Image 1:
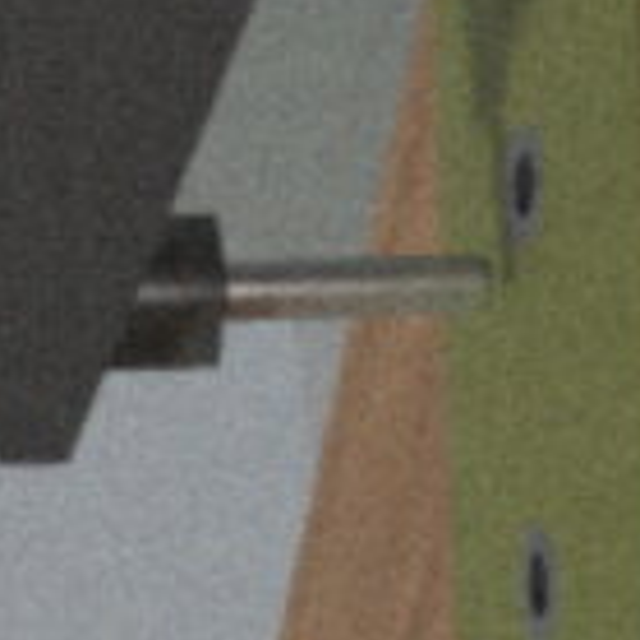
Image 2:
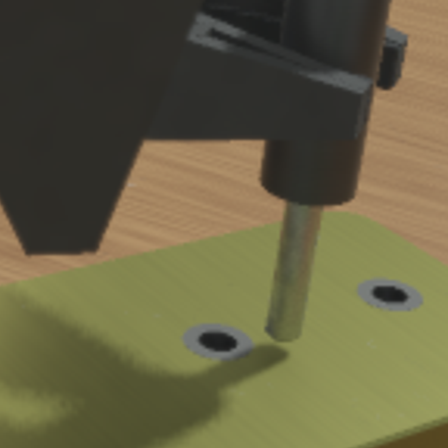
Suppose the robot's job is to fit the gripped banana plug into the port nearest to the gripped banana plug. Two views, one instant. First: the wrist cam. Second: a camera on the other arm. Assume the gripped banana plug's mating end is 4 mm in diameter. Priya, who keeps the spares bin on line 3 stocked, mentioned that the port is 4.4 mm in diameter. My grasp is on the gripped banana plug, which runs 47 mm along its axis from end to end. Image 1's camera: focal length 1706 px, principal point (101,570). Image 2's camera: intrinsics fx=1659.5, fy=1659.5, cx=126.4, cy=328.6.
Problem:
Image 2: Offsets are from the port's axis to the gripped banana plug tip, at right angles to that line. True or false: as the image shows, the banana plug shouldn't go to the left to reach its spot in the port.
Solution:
False
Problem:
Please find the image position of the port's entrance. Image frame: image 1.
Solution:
(524,184)
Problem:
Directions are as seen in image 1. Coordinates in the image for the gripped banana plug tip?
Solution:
(487,283)
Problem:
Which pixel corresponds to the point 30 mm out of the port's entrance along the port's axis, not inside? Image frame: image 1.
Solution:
(53,195)
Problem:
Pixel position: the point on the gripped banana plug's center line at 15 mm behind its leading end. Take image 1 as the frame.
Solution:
(261,289)
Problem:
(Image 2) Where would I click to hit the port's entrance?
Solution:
(217,341)
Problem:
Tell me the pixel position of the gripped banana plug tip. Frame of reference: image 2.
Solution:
(282,336)
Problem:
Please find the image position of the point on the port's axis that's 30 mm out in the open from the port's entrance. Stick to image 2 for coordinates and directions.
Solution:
(255,82)
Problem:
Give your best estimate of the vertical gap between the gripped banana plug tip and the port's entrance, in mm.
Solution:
2
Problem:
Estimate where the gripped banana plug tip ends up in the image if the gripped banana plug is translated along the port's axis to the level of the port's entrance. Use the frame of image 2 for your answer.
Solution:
(280,348)
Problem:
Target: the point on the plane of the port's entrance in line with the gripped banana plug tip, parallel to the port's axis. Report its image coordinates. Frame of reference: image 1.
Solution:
(510,283)
